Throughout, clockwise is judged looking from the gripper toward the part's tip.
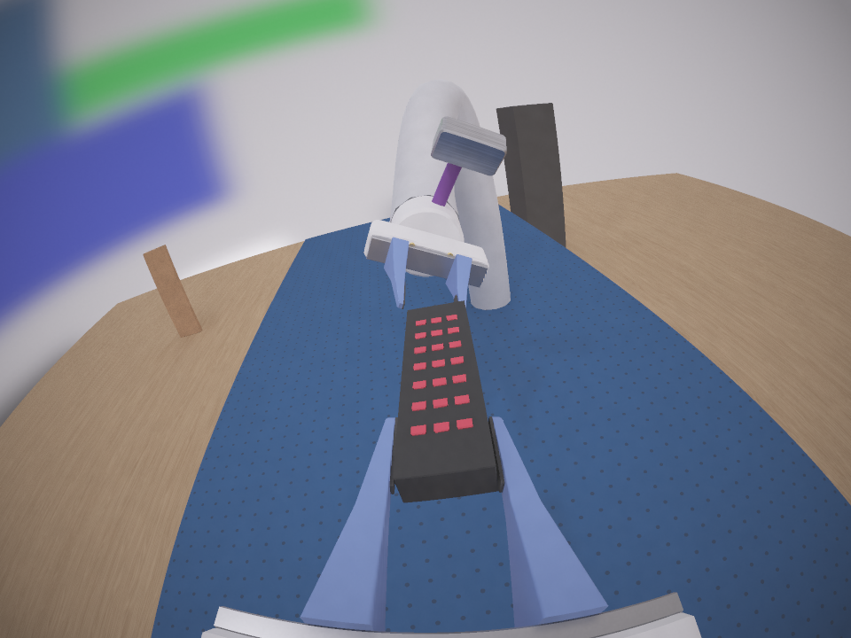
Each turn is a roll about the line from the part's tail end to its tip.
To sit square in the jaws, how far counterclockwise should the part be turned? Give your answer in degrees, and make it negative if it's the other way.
-11

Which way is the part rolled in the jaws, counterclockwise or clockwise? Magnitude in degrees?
11° counterclockwise
